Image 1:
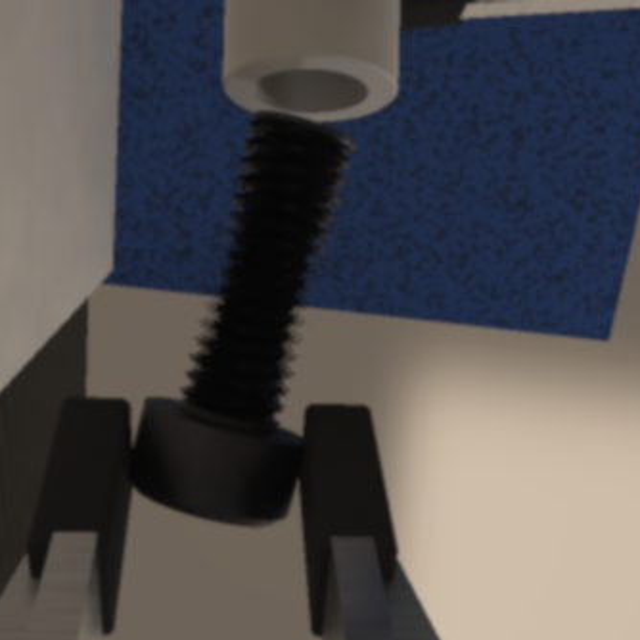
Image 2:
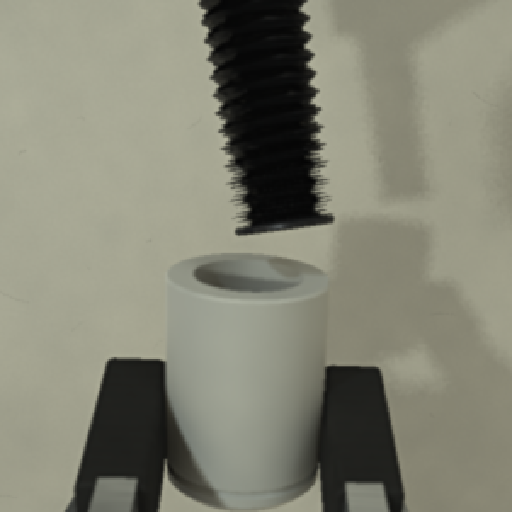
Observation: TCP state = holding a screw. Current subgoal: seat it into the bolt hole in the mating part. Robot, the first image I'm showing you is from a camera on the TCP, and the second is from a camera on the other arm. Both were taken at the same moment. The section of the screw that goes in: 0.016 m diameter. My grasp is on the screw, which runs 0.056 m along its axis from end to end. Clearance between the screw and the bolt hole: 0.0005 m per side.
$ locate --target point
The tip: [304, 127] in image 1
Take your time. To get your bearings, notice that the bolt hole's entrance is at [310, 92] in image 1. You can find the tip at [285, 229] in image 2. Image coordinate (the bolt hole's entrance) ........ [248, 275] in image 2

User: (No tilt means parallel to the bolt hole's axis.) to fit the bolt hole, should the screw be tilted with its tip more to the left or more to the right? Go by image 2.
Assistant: left
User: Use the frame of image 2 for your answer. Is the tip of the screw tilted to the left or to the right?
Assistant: The tip is tilted to the right.
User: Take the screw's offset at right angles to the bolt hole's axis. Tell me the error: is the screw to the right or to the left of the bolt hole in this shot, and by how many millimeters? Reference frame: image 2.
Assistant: To the right, 5 millimeters
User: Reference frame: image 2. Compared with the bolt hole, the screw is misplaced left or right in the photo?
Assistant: Right
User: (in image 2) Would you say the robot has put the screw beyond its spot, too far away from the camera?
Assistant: Yes
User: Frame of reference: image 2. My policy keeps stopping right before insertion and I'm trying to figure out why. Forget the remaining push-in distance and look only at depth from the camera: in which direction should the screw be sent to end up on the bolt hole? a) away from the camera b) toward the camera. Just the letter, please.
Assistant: b
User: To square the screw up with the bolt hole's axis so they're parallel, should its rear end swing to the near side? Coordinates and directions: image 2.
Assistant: yes
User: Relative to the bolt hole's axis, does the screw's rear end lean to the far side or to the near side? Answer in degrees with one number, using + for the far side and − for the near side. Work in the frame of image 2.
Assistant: 13
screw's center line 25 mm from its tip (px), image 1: [258, 300]
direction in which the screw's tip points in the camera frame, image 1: [0.26, -0.95, -0.14]
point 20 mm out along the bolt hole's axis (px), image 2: [252, 141]
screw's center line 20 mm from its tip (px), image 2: [266, 92]
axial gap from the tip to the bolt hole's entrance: 7 mm
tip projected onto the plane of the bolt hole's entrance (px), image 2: [283, 274]
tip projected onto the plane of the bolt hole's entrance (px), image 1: [305, 77]
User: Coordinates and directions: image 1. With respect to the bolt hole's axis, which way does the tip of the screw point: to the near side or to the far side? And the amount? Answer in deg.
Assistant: 10° to the near side
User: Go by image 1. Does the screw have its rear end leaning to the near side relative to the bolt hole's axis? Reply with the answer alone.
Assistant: no
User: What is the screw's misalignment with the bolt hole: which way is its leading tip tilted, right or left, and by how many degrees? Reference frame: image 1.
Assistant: Right, 14 degrees
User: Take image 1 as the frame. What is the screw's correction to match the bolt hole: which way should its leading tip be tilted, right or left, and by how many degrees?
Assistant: Left, 14 degrees
